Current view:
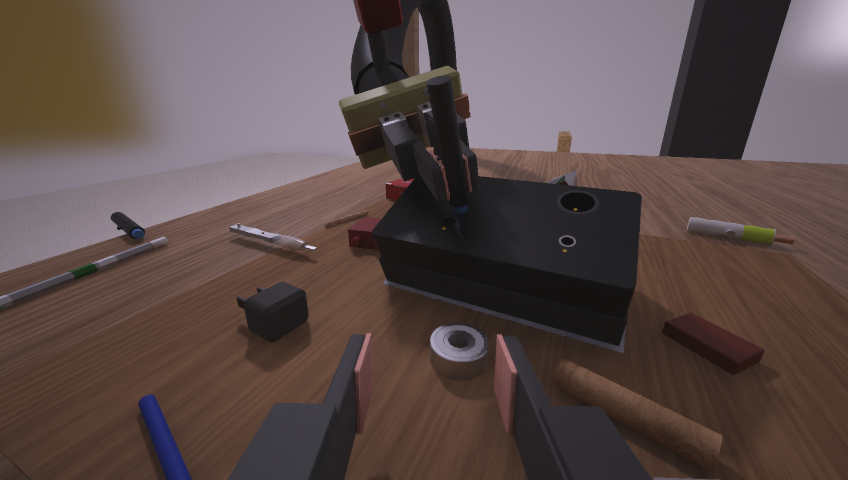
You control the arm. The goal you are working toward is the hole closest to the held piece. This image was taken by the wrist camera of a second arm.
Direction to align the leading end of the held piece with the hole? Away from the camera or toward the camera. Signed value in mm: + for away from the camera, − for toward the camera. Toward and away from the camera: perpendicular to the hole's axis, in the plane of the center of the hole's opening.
-6.8
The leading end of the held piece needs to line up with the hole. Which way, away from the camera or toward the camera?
Toward
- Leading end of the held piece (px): [460, 209]
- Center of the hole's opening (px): [448, 220]
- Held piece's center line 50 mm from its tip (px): [448, 135]
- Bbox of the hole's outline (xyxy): [442, 216, 455, 225]
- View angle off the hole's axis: 50°
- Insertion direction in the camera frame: [0.19, 0.75, 0.64]
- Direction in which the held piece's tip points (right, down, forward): [0.20, 0.75, 0.64]
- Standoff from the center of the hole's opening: 1.7 mm
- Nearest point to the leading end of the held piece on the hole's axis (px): [448, 218]
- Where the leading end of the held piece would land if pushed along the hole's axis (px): [461, 211]
